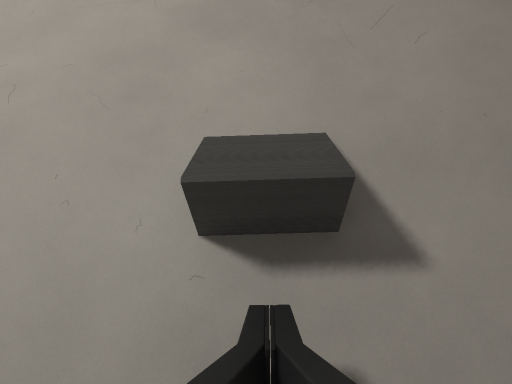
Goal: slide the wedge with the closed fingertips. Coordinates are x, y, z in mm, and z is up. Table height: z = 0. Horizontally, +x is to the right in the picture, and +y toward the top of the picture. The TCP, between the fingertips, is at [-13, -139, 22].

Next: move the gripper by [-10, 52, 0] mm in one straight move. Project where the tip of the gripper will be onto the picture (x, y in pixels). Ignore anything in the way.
[237, 179]

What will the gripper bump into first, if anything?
The wedge

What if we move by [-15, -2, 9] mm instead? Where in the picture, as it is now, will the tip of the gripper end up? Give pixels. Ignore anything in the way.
[212, 331]

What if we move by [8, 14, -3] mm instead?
[293, 285]
